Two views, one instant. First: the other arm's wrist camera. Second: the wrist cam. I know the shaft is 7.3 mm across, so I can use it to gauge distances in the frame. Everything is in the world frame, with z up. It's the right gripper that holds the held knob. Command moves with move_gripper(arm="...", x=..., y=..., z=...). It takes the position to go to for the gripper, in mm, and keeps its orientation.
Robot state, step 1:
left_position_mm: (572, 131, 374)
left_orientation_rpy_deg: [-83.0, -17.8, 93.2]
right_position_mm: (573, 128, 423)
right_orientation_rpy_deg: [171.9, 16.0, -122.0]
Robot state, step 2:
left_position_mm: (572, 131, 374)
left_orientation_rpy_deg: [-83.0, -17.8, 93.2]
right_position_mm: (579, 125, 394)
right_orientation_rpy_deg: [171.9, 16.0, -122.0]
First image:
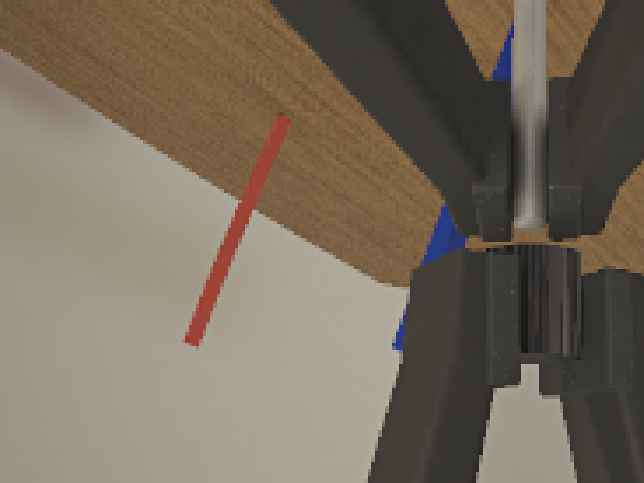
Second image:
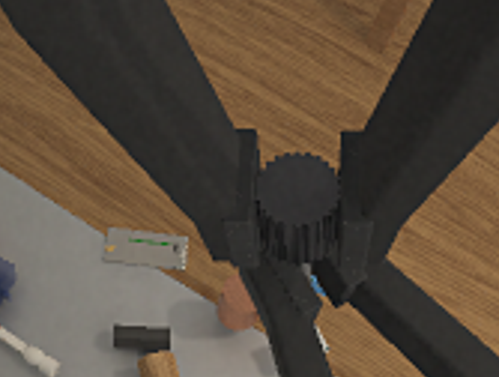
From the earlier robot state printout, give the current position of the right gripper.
(579, 125, 394)
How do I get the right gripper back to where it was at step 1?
move_gripper(arm="right", x=573, y=128, z=423)
